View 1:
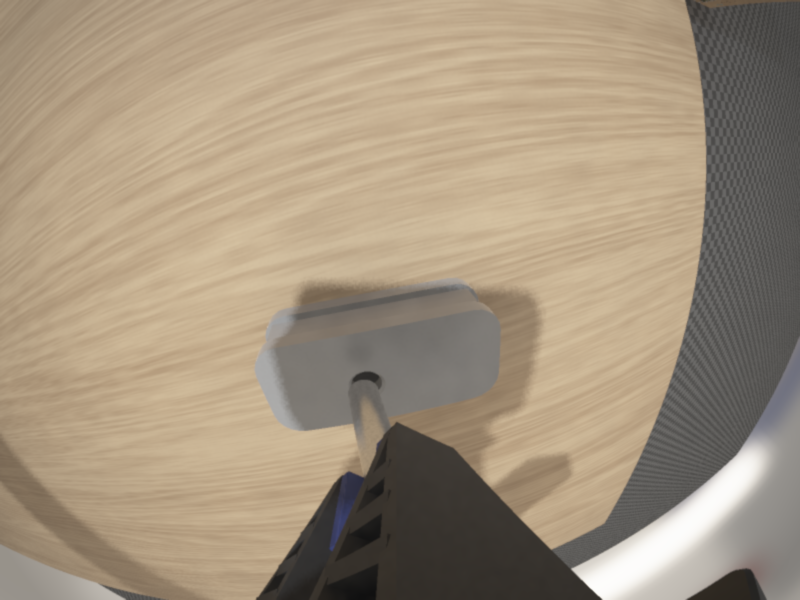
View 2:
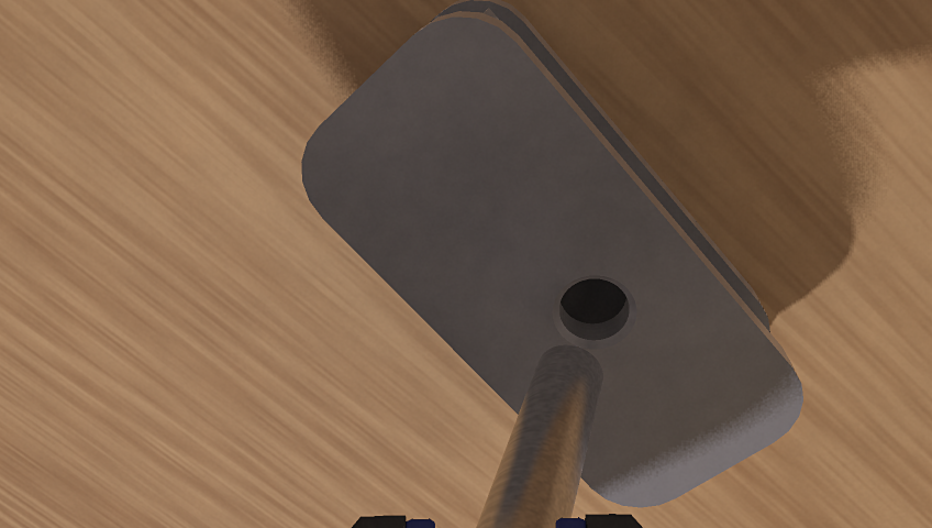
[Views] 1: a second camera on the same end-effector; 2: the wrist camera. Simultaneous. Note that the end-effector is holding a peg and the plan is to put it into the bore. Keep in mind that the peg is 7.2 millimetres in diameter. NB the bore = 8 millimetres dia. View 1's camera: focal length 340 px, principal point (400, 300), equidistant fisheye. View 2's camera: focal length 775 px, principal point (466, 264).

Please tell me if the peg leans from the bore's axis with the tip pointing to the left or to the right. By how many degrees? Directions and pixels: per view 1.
Left, 4°

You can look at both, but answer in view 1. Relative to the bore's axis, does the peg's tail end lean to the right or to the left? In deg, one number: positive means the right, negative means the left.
4

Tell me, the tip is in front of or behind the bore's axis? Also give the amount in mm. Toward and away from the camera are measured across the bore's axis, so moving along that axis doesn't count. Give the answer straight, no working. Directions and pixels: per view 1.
In front, 4.2 mm

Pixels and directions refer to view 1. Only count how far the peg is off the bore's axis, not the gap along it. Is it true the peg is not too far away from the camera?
Yes

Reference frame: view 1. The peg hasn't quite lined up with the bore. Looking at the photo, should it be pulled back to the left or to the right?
It should be pulled back to the right.

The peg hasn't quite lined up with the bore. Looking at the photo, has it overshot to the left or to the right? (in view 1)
It has overshot to the left.
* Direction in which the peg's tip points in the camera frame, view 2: [0.28, -0.43, 0.86]
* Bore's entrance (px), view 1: (367, 385)
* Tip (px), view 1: (363, 393)
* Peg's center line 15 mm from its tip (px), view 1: (373, 432)
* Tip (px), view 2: (569, 373)
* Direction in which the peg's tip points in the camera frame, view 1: [-0.22, -0.27, 0.94]
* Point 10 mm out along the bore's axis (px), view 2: (598, 358)
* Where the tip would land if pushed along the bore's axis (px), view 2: (569, 338)
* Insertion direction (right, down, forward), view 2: [0.11, -0.41, 0.90]
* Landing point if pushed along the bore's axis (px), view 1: (361, 373)
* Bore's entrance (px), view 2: (594, 313)

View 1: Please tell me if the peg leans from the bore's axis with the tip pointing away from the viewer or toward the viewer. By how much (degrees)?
Away, 9°

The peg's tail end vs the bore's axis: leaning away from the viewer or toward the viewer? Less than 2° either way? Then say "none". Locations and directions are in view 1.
Toward
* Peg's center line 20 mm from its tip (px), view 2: (530, 503)
